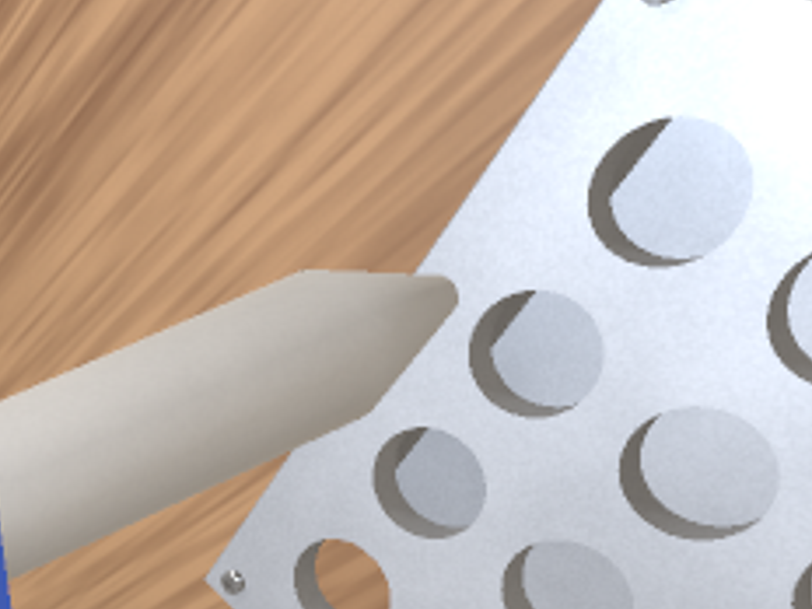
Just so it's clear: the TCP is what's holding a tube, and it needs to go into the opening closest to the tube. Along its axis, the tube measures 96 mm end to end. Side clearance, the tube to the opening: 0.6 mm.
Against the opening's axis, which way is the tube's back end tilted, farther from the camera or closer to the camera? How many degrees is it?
20° farther
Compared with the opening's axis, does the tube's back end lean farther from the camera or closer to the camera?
farther
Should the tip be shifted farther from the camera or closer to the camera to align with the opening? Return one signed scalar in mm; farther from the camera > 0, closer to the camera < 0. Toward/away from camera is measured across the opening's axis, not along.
-3.9
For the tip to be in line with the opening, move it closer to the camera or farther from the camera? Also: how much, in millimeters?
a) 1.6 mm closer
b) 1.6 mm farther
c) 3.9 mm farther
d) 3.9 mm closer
d
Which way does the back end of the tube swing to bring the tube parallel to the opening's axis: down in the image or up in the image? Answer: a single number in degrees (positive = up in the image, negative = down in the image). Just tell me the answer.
4
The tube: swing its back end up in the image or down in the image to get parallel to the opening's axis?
up
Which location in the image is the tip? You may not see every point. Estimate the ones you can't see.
[443, 294]
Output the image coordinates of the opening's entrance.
[666, 193]
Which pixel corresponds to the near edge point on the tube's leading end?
[457, 290]
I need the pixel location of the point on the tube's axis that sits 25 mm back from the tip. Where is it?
[258, 377]
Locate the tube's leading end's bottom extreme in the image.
[450, 312]
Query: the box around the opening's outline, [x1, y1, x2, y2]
[587, 116, 753, 267]
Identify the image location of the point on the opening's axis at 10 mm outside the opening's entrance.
[630, 206]
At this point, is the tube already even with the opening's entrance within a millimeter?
no
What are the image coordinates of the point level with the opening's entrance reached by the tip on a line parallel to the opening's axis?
[639, 222]
